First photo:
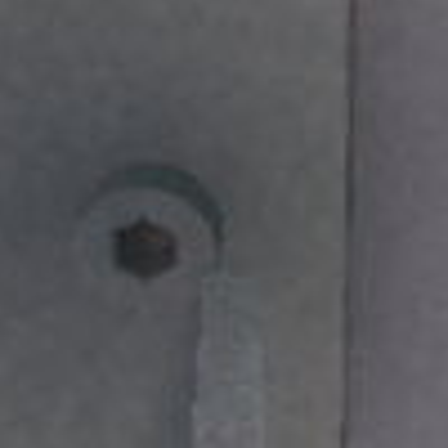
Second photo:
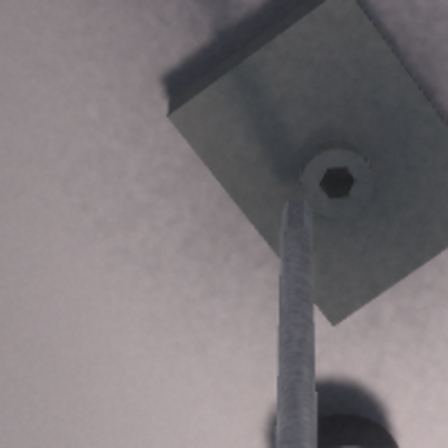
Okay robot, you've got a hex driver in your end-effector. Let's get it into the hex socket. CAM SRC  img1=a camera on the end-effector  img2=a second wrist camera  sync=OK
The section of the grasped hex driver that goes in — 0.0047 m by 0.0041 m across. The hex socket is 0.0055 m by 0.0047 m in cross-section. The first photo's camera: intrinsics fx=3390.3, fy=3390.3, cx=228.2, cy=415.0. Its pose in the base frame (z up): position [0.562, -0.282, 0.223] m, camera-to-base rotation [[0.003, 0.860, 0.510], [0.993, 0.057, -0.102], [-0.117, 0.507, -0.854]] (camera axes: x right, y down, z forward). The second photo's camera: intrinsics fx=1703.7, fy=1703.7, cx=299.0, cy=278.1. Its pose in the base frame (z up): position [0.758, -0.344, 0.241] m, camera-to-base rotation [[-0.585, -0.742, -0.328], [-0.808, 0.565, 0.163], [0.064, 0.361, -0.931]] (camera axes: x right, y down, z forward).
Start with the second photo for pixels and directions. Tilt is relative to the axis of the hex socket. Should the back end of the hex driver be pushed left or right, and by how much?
Right, 5.0°
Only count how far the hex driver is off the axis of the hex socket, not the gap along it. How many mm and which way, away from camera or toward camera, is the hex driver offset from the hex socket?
2 mm away from the camera.
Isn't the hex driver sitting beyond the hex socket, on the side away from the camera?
Yes
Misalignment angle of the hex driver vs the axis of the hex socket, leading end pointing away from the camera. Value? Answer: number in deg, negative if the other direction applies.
-5.5
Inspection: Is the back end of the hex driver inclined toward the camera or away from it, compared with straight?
The back end is inclined 5.5° away from the camera.
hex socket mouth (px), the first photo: (144, 252)
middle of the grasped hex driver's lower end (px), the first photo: (229, 292)
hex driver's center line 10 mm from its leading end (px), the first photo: (229, 352)
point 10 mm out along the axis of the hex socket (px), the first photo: (126, 315)
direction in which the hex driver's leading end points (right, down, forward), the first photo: [0.00, -0.46, 0.89]
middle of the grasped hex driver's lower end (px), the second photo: (296, 211)
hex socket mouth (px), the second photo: (337, 183)
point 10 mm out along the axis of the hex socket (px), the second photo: (343, 205)
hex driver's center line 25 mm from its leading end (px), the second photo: (296, 290)
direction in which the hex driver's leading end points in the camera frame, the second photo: [0.00, -0.46, 0.89]
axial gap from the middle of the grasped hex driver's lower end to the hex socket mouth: 3 mm
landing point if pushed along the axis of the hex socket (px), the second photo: (295, 203)
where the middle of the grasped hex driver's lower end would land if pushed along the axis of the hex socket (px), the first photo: (234, 271)
